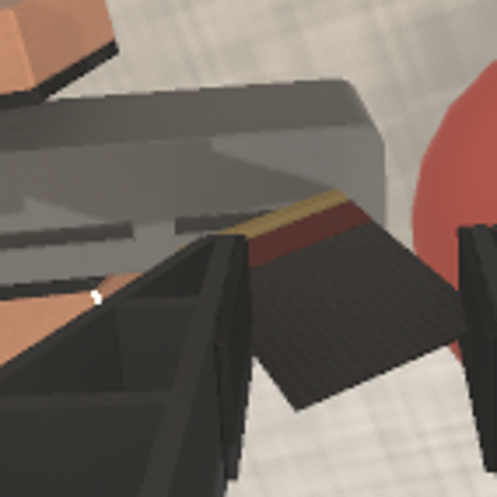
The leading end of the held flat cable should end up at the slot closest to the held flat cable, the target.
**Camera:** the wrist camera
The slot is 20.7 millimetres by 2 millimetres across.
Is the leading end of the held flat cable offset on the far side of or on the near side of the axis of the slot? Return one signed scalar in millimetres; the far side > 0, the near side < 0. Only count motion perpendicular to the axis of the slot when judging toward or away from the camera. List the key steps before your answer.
Tip at (259, 221), slot at (264, 219)
Gap along the axis ≈ 2.8 mm
Pushed straight in, it lands at (257, 212)
Its miss has a component of 8.4 px to the near side
Scale that way ≈ 7.94 px/mm
Offset = 8.4 / 7.94 = 1.1 mm
Final answer: -1.1

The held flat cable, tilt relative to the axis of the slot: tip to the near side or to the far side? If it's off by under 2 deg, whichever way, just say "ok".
near side

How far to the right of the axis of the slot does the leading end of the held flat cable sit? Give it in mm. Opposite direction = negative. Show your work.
Tip at (259, 221), slot at (264, 219)
Gap along the axis ≈ 2.8 mm
Pushed straight in, it lands at (257, 212)
Its miss has a component of 5.2 px left
Scale that way ≈ 8.63 px/mm
Offset = 5.2 / 8.63 = 0.6 mm
Final answer: -0.6

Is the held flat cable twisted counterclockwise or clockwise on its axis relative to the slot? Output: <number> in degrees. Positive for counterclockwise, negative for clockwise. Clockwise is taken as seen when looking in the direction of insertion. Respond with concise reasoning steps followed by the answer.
Across its tip, its midline runs from (178, 252) to (336, 191)
Matched to the slot, that would run from (175, 238) to (338, 205)
So it's rolled about 10° counterclockwise
Final answer: 10

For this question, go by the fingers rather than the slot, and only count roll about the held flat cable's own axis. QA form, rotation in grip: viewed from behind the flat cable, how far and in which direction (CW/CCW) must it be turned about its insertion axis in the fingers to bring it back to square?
10° CW

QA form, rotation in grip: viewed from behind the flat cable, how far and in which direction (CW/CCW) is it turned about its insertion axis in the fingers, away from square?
10° CCW

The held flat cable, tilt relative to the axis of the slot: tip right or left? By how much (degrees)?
16 deg left

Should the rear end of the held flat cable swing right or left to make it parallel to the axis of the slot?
left
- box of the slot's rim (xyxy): [174, 203, 352, 235]
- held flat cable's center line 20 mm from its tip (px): (329, 293)
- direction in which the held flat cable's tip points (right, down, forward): [-0.41, -0.28, 0.87]
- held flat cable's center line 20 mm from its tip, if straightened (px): (274, 300)
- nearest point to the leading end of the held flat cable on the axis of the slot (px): (266, 228)
